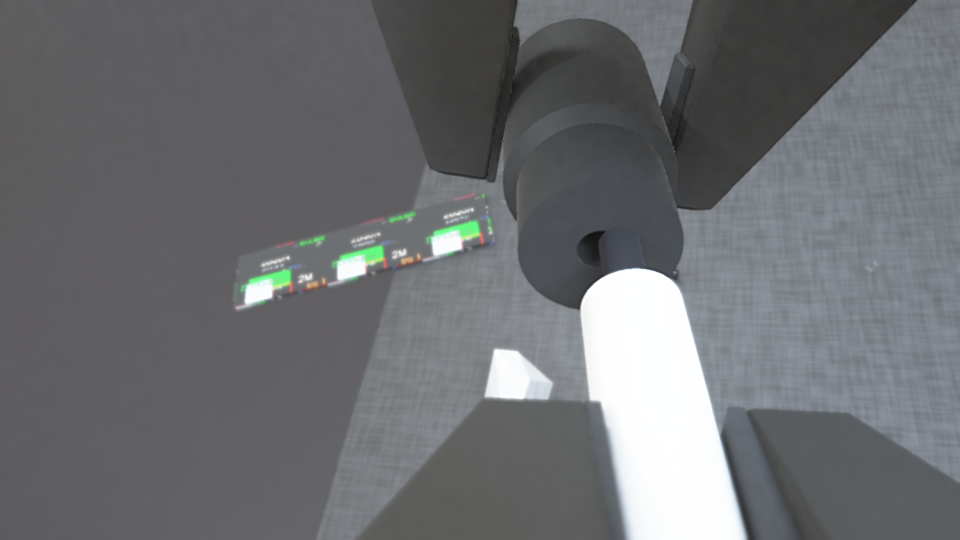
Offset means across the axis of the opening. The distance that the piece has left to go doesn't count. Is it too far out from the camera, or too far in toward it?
Too far in toward the camera, 0.6 mm.
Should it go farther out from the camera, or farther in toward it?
Farther out from the camera, 0.6 mm.
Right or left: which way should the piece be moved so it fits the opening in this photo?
left
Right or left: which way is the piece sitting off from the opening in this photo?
right
